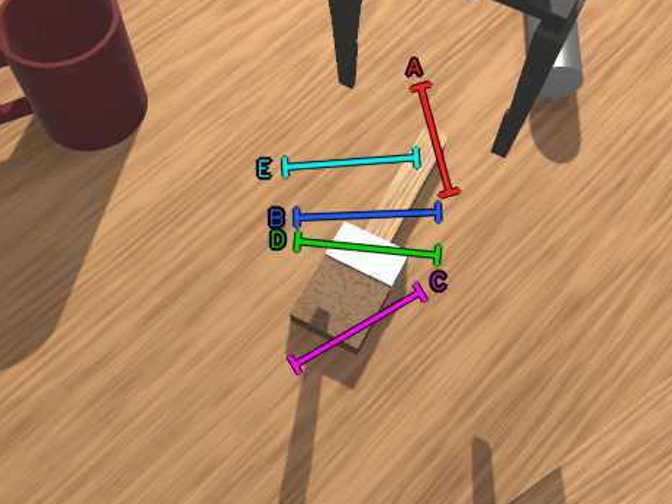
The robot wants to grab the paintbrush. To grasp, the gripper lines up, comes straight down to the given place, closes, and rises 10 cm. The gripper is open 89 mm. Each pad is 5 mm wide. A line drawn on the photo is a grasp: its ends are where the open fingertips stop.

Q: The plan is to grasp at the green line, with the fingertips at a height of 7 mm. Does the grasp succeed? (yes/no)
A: yes
